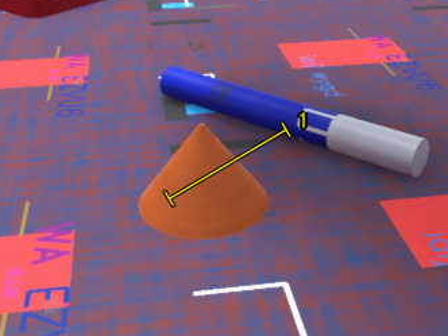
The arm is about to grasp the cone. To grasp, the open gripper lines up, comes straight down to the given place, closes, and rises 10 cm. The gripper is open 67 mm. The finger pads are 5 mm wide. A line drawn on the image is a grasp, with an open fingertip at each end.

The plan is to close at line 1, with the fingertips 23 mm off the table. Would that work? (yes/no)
no
